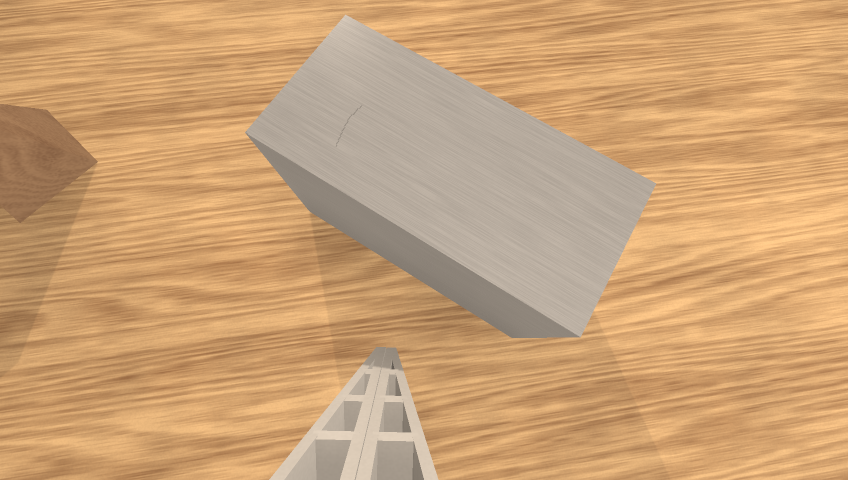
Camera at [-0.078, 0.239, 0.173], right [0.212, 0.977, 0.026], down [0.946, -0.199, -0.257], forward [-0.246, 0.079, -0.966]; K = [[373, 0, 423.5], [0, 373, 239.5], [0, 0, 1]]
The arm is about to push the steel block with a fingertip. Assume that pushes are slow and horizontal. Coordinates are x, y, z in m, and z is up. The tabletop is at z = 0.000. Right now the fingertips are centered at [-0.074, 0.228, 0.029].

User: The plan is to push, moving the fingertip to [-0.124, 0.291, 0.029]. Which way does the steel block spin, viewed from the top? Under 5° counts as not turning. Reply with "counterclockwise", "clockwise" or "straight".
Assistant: counterclockwise
